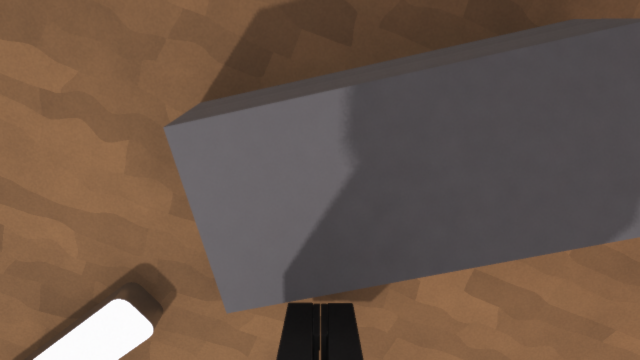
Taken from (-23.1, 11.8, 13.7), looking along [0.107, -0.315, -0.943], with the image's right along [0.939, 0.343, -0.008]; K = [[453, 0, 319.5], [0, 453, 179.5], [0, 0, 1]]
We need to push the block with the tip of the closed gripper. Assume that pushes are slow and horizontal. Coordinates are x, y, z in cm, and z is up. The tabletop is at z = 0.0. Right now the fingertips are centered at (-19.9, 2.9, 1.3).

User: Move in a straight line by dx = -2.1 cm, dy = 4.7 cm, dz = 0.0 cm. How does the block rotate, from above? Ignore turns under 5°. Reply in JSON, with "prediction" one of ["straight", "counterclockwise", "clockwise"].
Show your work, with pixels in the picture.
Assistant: The push goes from (320, 326) to (307, 177).
In the picture, it goes mostly up.
The center of mass is at (404, 162).
The push's line passes left of the center of mass.
Pushing up, left of the center of mass, turns it clockwise.
Answer: {"prediction": "clockwise"}
